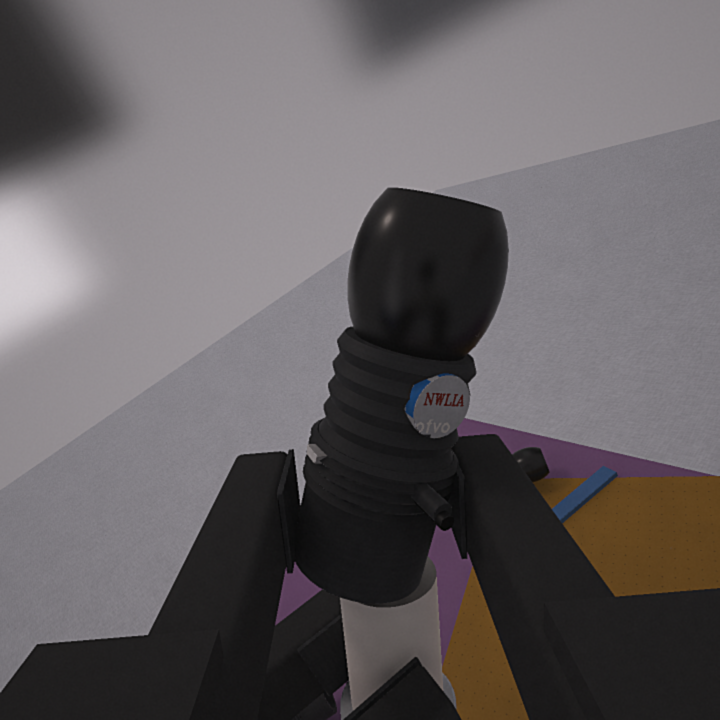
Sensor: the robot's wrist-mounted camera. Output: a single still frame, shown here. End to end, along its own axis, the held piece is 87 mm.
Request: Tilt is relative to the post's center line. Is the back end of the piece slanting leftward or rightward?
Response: It slants rightward.
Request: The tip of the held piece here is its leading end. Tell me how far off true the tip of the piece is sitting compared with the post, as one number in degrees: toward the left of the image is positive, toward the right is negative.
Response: 17°
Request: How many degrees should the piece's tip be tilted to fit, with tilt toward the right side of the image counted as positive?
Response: 17°
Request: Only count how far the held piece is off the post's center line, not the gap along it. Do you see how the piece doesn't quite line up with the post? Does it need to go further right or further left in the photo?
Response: It needs to go further right.
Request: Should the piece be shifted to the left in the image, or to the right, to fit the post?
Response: It should be shifted to the right.
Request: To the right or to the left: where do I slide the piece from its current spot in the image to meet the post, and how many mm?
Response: To the right, 7.1 mm
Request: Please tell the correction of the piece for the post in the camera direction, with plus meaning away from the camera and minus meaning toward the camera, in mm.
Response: +2.0 mm
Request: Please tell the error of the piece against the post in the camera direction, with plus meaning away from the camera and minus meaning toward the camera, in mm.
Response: -2.0 mm
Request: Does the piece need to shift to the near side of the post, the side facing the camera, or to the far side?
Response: far
